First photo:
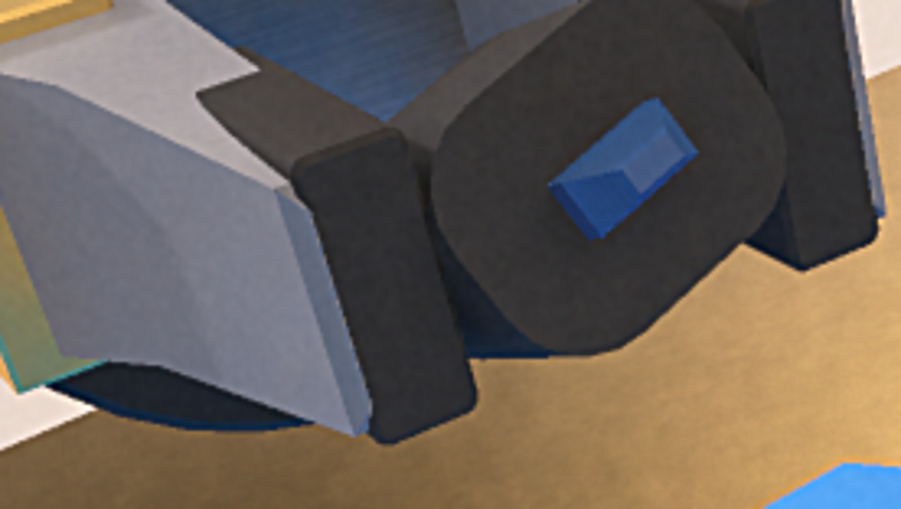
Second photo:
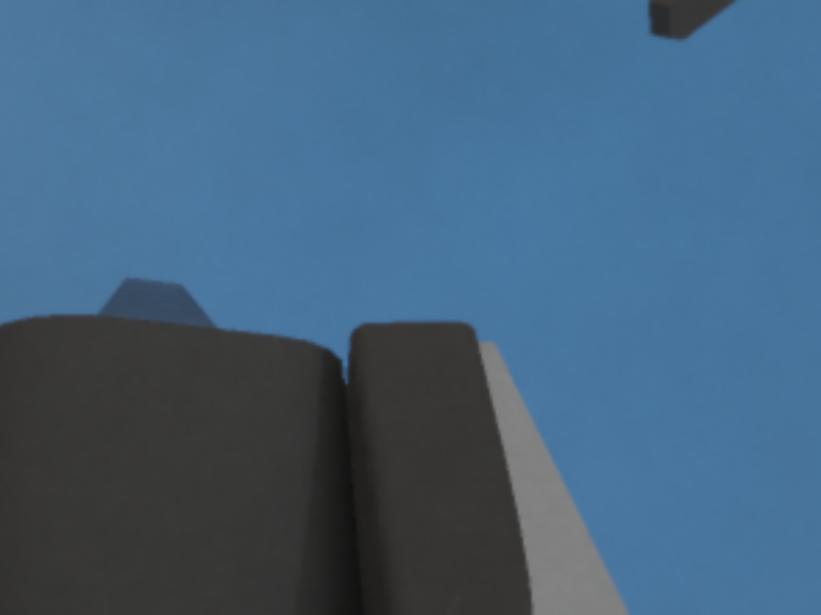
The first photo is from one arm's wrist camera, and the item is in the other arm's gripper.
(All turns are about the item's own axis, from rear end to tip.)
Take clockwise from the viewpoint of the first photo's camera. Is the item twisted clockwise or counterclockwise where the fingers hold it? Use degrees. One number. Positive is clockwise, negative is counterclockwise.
-19
